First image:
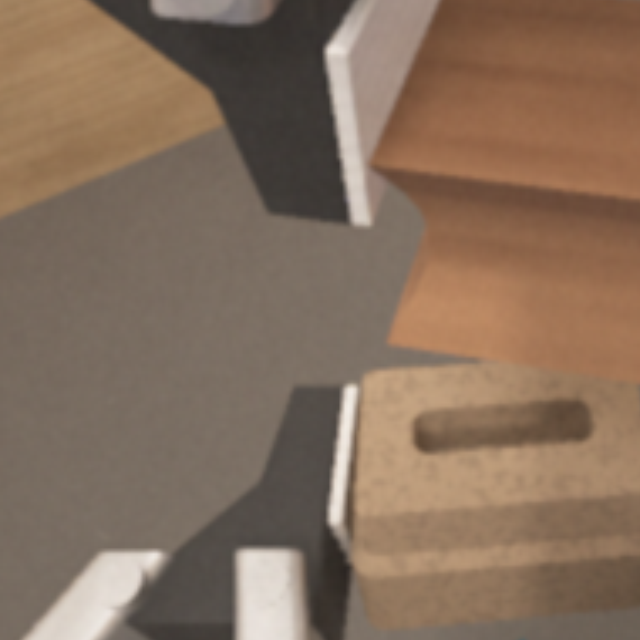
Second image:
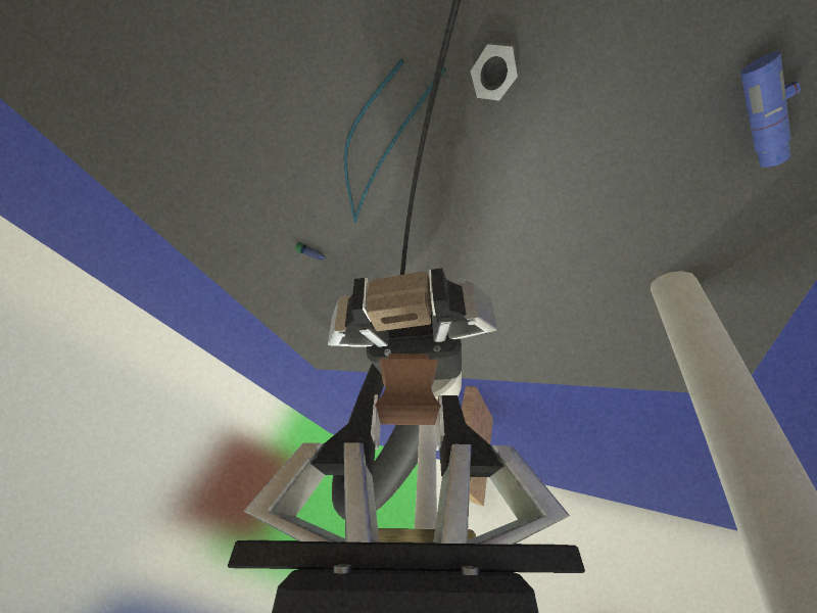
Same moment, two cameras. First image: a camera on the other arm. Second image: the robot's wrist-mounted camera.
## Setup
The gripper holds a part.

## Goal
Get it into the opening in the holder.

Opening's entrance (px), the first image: [503, 425]
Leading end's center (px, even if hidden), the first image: [557, 312]
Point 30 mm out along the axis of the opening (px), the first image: [497, 241]
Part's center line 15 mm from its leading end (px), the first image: [564, 202]
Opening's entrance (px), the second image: [399, 318]
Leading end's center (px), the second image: [408, 356]
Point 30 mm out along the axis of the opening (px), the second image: [395, 367]
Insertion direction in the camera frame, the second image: [0.03, -0.73, 0.68]
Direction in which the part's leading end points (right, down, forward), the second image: [0.01, -0.75, 0.66]
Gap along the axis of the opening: 23 mm
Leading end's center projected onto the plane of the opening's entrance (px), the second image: [409, 320]
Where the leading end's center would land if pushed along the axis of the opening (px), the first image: [553, 445]
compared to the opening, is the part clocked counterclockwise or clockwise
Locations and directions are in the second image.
clockwise
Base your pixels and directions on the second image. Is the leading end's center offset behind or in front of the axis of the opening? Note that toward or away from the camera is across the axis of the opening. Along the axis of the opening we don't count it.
Behind
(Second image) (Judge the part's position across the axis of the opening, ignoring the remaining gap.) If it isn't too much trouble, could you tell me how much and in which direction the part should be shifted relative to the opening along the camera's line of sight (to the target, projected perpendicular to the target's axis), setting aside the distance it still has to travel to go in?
1 mm toward the camera
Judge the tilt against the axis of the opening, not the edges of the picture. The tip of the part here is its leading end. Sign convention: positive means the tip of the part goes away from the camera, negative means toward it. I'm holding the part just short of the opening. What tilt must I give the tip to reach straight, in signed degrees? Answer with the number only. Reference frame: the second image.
2
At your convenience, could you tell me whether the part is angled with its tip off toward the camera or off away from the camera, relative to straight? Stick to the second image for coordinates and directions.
Toward
